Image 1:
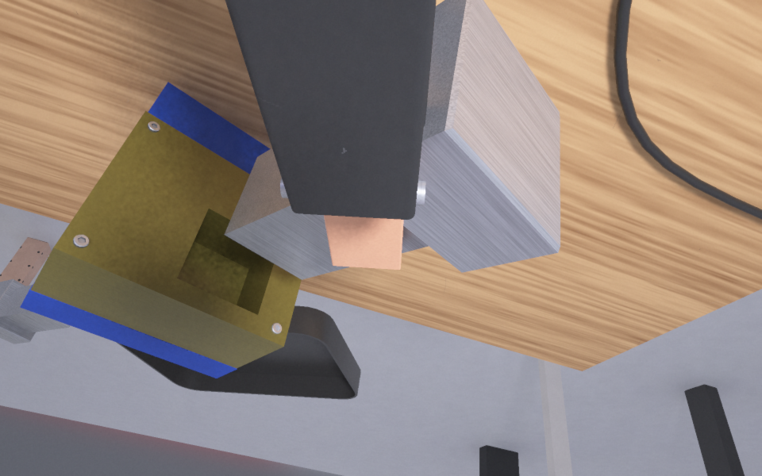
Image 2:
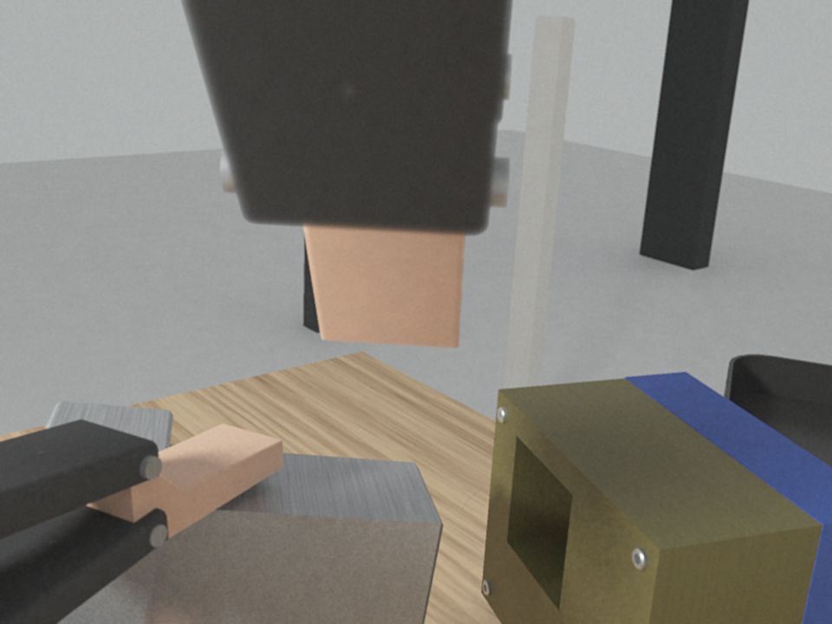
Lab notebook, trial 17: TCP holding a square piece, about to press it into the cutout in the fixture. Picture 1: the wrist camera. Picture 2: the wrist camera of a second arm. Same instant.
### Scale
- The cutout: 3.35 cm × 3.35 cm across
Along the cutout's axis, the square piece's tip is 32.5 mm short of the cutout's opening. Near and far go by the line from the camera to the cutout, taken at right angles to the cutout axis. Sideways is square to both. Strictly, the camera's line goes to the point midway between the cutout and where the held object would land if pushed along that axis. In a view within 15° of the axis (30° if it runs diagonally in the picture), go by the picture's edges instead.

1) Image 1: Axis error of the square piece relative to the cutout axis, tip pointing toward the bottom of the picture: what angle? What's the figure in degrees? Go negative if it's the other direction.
-10
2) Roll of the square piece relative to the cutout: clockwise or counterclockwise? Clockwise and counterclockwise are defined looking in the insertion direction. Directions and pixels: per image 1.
Counterclockwise
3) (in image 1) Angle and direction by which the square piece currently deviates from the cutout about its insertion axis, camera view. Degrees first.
2° counterclockwise
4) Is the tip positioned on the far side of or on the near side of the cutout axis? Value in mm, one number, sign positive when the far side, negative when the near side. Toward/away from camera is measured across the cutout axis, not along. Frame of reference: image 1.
3.7
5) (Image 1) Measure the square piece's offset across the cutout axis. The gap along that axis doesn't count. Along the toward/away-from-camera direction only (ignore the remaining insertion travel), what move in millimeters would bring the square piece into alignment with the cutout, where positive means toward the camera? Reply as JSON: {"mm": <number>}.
{"mm": 3.7}
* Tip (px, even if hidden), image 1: (278, 219)
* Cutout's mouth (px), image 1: (233, 261)
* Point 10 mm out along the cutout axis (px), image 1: (244, 251)
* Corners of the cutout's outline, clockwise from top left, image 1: (208, 208), (279, 246), (257, 315), (176, 278)
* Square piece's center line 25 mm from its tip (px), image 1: (323, 200)
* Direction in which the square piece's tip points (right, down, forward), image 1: [-0.73, 0.22, 0.65]
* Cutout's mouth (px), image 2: (537, 520)
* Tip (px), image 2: (419, 549)
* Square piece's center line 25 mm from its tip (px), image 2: (323, 544)
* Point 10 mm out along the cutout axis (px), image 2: (502, 524)
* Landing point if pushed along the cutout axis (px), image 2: (535, 532)
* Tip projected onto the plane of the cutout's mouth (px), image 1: (236, 253)
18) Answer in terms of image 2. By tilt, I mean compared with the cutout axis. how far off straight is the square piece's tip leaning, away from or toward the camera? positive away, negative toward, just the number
-2°
